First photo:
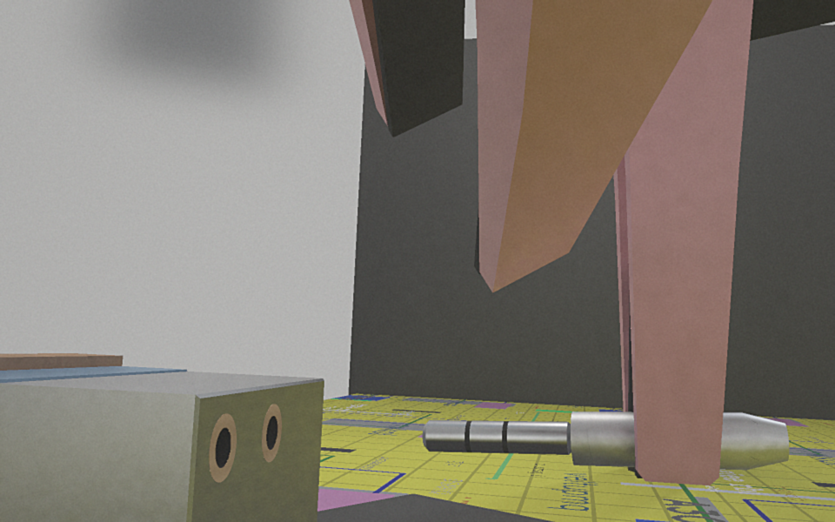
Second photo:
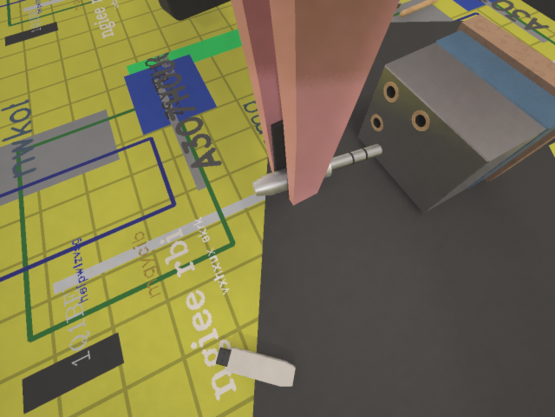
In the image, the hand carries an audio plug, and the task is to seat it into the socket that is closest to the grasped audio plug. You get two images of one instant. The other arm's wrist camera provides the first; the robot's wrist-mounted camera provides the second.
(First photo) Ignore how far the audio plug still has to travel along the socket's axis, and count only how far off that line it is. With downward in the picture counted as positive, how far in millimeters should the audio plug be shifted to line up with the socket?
+1 mm

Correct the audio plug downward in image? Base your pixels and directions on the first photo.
Yes

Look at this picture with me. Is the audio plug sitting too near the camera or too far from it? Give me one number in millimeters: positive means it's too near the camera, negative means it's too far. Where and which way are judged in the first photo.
-4 mm

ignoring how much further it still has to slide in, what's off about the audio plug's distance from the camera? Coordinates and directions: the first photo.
it's too far

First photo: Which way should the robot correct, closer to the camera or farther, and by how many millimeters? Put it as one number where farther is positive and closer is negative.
-4 mm

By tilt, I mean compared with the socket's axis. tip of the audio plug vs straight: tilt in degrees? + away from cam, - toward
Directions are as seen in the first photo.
+8°

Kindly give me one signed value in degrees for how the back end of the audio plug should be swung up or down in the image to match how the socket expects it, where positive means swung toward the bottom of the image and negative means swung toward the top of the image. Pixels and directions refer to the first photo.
+2°

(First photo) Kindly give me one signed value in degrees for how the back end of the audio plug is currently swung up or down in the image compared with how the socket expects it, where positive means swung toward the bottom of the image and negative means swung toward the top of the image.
-2°
